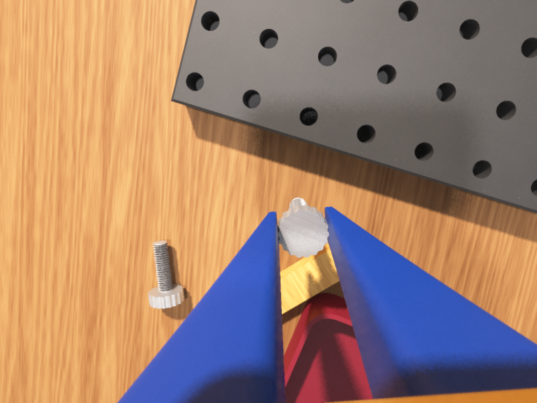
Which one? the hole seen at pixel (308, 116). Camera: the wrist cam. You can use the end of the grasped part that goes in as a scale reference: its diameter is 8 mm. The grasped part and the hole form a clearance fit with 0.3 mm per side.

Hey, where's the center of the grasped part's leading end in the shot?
(298, 205)
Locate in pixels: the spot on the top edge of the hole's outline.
(308, 107)
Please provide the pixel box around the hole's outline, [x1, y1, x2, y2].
[299, 107, 317, 125]
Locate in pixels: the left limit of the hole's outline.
(299, 116)
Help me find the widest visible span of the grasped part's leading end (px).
17 px
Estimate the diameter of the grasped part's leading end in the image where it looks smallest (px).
16 px
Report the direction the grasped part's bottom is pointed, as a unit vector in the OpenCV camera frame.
[0.01, -0.30, 0.95]
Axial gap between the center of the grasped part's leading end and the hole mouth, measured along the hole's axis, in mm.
Can't tell exactly when looking along the axis: probably 11 to 32 mm. A look from the side would settle it.
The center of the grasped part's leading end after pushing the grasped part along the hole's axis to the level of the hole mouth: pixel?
(298, 199)
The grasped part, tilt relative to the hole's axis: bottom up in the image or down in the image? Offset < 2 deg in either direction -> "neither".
Up
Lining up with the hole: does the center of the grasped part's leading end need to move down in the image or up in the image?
Up
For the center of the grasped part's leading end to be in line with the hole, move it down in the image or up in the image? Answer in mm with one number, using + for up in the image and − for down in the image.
39.4
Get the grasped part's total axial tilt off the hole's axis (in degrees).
8 deg
